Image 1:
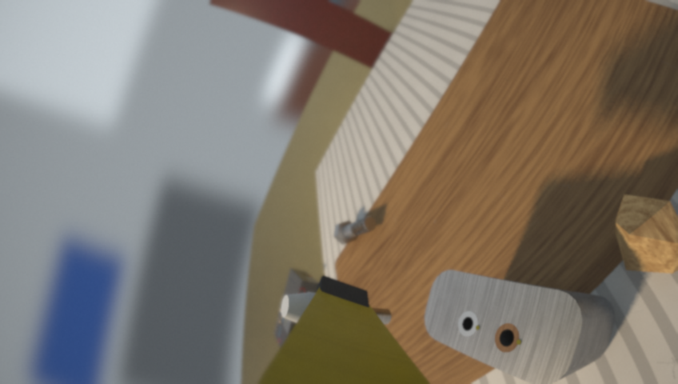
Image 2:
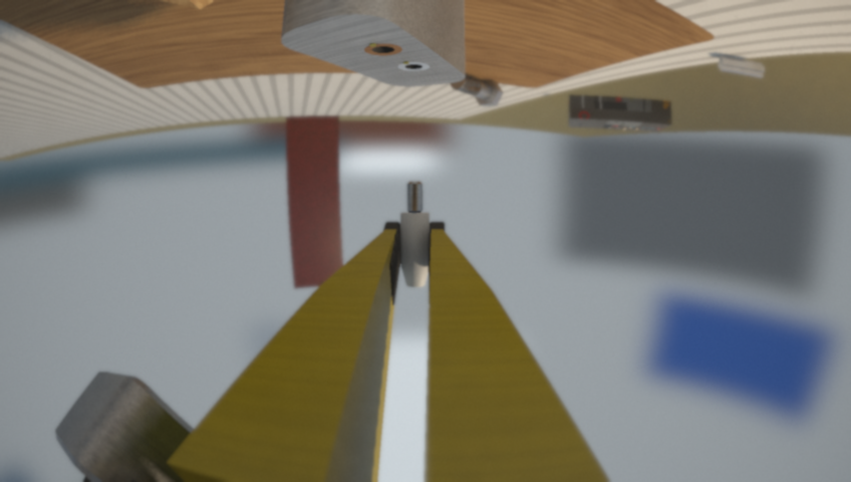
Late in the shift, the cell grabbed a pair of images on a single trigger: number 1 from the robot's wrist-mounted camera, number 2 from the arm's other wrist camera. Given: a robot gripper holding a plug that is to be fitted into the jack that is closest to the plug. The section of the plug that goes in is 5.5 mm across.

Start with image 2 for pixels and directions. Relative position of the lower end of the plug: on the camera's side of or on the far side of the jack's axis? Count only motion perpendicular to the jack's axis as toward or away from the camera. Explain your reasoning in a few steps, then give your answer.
Image 2: tip at (414, 181), jack at (413, 66)
Image 1: tip at (388, 316), jack at (467, 323)
Let g be the gap along the axis, d the offset away from image 2's camera, and s the offset to the right in image 2
s ≈ 0.3 mm
In image 2 it looks 39.5 mm out along the axis: 0.96 g + 0.29 d = 39.5
In image 1 it looks -1.1 mm across the axis (down is positive): -0.66 d + 0.76 s = -1.1
Solving: g = 40.5 mm, d = 2.0 mm
=> far side

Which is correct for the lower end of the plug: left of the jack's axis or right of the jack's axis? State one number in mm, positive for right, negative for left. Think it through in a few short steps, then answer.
Tip at (414, 181), jack at (413, 66)
Gap along the axis ≈ 40.6 mm
Pushed straight in, it lands at (414, 68)
Its miss has a component of 0.9 px right
Scale that way ≈ 2.88 px/mm
Offset = 0.9 / 2.88 = 0.3 mm
=> 0.3
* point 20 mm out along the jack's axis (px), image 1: (434, 322)
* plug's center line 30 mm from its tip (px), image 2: (415, 266)
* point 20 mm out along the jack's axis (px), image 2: (413, 122)
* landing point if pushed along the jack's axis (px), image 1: (464, 321)
